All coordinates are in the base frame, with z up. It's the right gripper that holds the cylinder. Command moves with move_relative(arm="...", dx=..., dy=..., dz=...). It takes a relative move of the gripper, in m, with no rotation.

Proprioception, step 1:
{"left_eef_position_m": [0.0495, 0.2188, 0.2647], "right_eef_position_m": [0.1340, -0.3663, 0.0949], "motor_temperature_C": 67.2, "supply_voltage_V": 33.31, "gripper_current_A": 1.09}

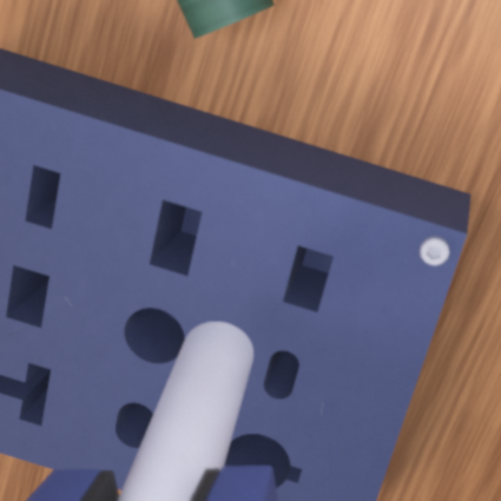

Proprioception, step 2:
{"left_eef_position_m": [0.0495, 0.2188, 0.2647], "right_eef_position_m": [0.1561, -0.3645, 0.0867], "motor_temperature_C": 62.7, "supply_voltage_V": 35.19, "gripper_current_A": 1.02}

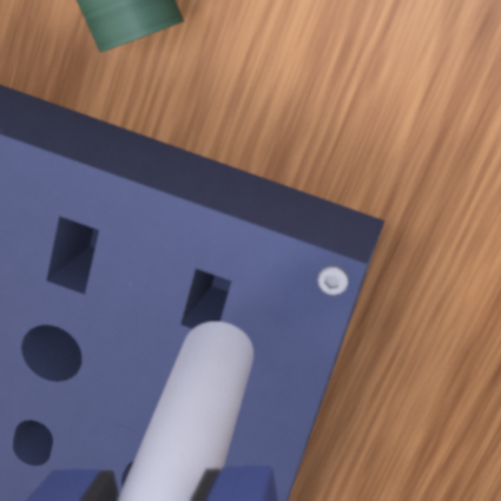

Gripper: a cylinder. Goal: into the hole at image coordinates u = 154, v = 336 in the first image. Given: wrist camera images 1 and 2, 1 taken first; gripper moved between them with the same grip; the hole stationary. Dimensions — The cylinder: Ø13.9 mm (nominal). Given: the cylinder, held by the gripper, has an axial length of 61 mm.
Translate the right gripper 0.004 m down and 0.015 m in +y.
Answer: move_relative(arm="right", dx=0.0000, dy=0.0150, dz=-0.0040)
